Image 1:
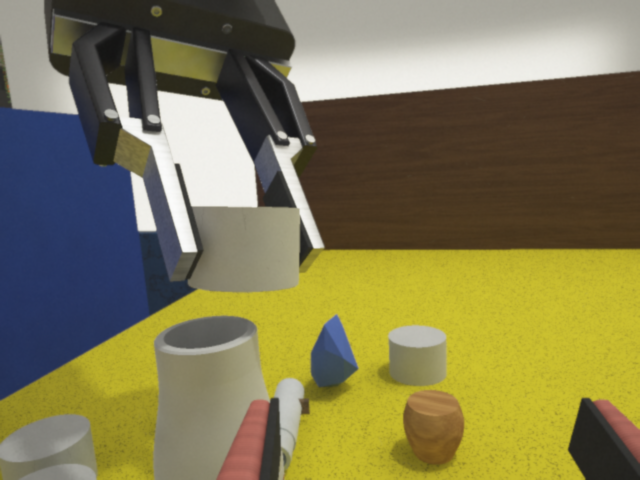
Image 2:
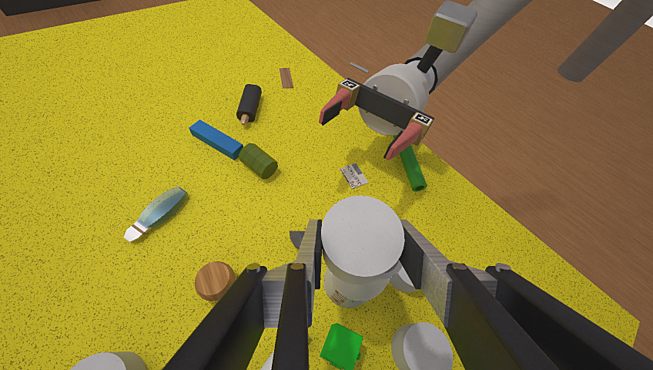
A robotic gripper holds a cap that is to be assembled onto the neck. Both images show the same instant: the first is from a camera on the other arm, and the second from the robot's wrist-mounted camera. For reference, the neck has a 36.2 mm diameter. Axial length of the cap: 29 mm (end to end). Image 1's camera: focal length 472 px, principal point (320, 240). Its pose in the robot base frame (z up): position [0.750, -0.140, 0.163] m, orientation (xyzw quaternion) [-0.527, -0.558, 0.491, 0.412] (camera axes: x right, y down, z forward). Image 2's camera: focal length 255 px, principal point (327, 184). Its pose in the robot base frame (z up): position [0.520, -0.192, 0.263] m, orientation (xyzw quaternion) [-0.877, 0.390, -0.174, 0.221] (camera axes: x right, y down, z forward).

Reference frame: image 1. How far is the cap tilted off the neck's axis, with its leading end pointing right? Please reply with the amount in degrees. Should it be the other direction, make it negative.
-5.9
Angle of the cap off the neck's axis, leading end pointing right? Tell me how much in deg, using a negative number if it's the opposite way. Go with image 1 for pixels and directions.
-5.9
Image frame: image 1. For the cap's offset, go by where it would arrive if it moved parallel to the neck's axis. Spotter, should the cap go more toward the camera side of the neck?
Yes
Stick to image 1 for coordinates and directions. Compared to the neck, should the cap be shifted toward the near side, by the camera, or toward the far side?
Toward the near side, 10 mm.
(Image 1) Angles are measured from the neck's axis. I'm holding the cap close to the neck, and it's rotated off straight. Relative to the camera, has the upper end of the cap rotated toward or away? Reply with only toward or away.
away
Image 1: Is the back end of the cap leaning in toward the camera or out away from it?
away
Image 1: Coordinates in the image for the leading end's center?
(244, 283)
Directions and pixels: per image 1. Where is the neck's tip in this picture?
(206, 332)
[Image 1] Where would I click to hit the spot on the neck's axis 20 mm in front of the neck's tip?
(200, 278)
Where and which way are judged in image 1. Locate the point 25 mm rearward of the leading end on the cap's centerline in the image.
(245, 217)
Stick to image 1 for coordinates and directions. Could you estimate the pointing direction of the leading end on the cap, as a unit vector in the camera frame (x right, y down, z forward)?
[-0.02, 1.00, 0.06]
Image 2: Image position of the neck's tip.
(378, 250)
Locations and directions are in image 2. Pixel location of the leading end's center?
(356, 248)
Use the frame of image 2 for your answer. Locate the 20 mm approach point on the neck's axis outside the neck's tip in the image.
(388, 240)
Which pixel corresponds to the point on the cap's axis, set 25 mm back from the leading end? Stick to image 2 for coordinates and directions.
(361, 235)
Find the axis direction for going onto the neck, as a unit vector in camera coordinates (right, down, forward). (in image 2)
[-0.13, 0.52, 0.84]
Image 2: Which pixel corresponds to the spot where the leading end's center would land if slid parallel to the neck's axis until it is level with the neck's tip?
(351, 254)
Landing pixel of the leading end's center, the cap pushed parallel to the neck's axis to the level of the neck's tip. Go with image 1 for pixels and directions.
(247, 318)
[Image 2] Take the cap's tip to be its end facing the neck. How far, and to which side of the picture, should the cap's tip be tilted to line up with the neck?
7.6° to the left
